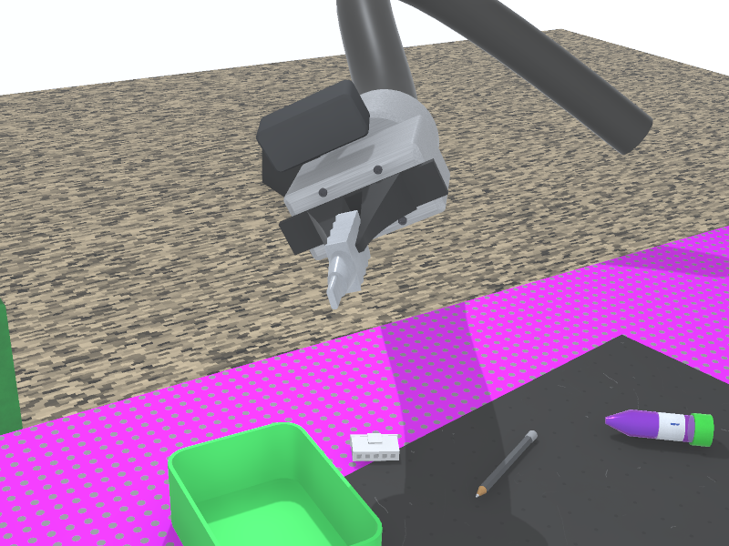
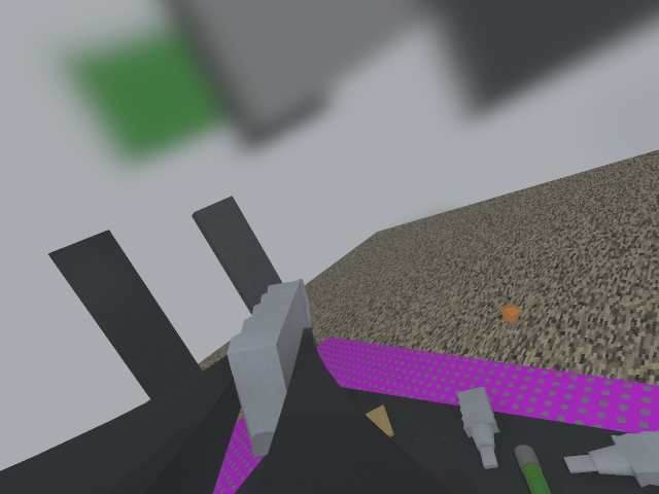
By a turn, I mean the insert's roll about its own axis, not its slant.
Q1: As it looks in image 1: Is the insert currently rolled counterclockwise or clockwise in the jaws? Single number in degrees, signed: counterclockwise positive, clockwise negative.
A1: -10
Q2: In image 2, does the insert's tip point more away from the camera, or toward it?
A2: away
